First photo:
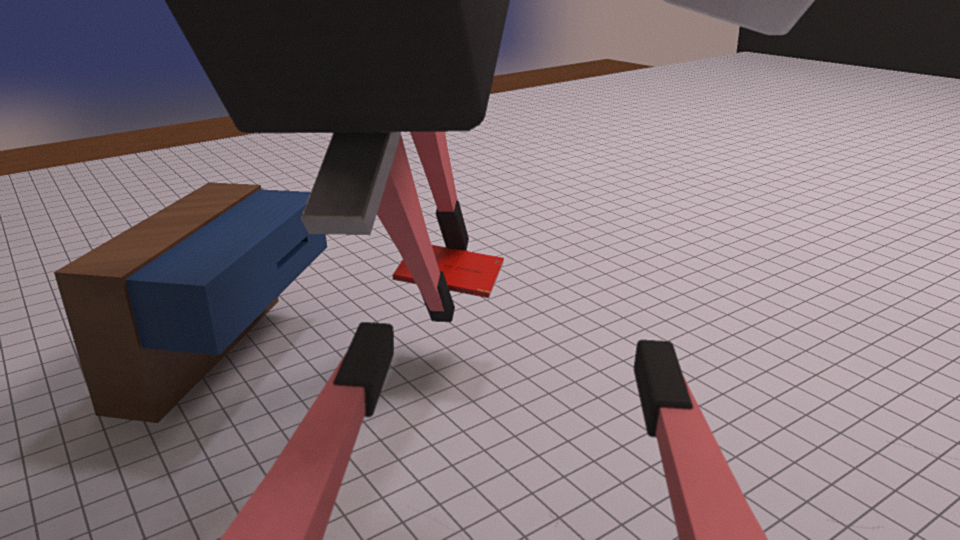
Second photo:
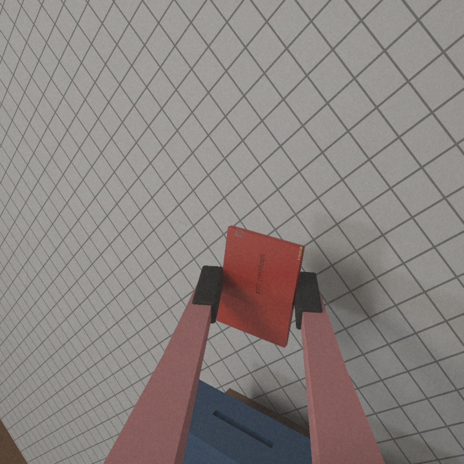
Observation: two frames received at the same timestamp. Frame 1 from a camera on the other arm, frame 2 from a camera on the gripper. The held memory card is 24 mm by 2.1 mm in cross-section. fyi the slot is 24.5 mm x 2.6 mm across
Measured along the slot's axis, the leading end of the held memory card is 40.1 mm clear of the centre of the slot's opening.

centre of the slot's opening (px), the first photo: (293, 252)
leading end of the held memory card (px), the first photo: (403, 259)
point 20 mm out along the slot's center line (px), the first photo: (347, 255)
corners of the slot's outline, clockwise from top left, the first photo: (276, 263), (307, 235), (308, 242), (277, 270)
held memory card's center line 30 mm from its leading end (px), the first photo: (490, 276)
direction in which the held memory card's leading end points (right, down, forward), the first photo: [-0.97, -0.18, 0.15]
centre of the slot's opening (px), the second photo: (242, 428)
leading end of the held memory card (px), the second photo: (250, 332)
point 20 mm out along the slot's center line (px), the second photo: (246, 383)
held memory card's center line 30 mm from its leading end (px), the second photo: (264, 242)
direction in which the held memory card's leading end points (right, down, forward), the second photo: [-0.12, 0.95, 0.30]
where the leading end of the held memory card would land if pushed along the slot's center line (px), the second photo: (243, 428)
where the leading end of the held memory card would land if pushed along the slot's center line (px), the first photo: (292, 252)
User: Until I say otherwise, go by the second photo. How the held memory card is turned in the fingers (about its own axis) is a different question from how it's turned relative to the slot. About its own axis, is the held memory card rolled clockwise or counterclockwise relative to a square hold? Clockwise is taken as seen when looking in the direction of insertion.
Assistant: clockwise
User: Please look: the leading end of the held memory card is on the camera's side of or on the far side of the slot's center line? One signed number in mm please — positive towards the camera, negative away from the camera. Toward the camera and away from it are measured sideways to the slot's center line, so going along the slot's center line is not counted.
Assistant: 0
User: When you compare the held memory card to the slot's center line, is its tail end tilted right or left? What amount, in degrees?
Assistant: right, 4°
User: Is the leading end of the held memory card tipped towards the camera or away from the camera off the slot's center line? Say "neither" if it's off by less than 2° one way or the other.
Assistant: towards
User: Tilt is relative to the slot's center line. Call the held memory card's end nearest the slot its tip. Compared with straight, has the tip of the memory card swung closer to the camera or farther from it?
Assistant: closer
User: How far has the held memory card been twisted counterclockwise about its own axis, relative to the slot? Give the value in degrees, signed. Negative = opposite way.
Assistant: 4
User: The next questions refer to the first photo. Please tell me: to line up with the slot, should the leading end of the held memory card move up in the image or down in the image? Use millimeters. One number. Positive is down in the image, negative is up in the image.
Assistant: 0
